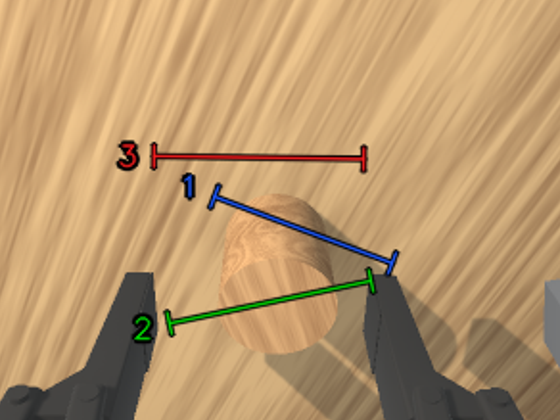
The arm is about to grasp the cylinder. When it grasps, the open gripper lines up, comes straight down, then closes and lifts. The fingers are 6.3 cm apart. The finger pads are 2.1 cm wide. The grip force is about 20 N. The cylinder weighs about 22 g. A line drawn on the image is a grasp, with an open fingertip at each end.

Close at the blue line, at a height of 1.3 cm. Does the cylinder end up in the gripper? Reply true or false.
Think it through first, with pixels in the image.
Open fingertips: (214, 196) and (392, 263)
Way in: clear.
The fingers overlap it by 2.5 cm from their tips.
Width at the pads: 3.3 cm
Once gripped, the pads press on it about 15° from head-on.
Weight: about 22 g
Center of mass: (276, 270), 1.2 cm horizontally from the middle of where it's gripped
The pads can hold that.
Answer: true
